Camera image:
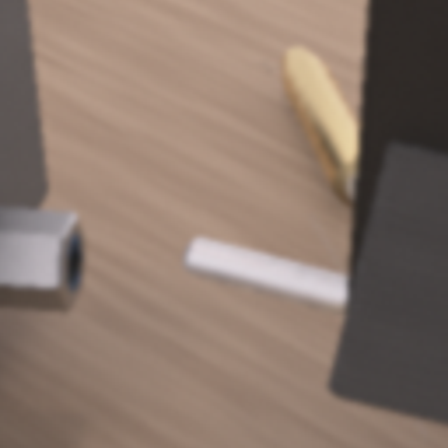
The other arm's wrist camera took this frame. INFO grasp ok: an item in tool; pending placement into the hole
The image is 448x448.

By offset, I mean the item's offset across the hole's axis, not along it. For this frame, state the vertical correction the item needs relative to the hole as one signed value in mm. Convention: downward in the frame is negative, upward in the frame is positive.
-1.6 mm

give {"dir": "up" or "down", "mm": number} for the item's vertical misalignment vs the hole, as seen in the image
{"dir": "up", "mm": 1.6}
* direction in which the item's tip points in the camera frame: [-0.96, -0.26, 0.14]
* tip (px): (188, 255)
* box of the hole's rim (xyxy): [68, 242, 80, 283]
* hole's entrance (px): (74, 262)
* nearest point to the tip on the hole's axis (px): (196, 271)
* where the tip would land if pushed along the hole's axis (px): (64, 246)

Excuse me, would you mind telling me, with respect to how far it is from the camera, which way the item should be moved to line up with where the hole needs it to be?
Farther from the camera

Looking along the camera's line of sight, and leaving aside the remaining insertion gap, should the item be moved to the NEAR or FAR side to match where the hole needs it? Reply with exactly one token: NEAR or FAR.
FAR
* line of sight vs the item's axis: 74.5°

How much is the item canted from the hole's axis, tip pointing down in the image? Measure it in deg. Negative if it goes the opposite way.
-10.6
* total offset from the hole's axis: 4.3 mm
